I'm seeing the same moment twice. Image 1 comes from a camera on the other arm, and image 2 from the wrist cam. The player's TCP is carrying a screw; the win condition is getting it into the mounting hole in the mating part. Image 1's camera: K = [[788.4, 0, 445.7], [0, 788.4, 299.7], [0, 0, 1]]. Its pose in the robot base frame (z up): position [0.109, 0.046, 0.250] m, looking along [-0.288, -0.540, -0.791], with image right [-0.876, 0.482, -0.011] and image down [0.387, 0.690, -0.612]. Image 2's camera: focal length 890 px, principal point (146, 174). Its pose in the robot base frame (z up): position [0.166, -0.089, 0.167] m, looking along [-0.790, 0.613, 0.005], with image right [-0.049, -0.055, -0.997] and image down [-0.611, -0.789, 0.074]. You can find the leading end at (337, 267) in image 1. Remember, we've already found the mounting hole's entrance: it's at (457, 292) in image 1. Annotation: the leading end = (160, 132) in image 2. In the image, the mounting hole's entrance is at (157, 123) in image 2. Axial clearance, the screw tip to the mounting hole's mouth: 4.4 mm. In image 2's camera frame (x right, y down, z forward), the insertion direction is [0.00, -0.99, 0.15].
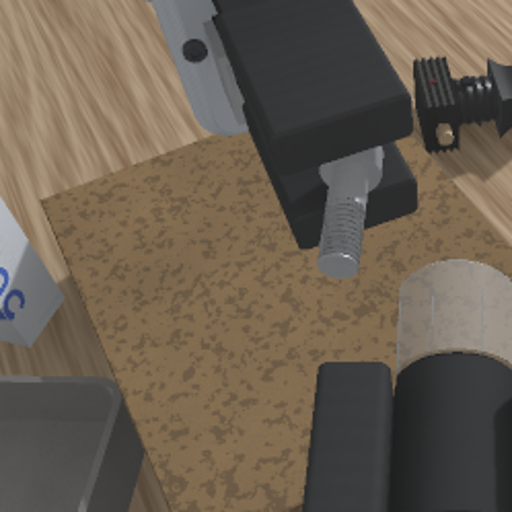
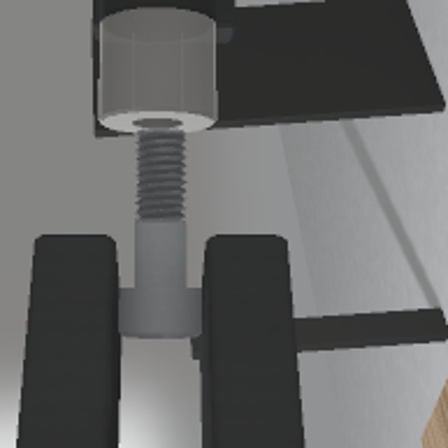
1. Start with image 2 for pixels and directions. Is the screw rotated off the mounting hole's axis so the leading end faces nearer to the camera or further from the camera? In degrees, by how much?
1° nearer
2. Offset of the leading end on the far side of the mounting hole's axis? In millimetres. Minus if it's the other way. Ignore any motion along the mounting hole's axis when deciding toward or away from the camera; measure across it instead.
-16.7
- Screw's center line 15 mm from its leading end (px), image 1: (348, 186)
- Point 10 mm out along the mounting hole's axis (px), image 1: (457, 234)
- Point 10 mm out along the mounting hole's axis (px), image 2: (157, 198)
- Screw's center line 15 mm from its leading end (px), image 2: (160, 264)
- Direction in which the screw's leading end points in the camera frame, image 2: [0.00, -0.99, 0.12]
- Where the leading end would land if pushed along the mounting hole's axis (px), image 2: (160, 93)
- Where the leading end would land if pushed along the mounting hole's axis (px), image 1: (335, 293)
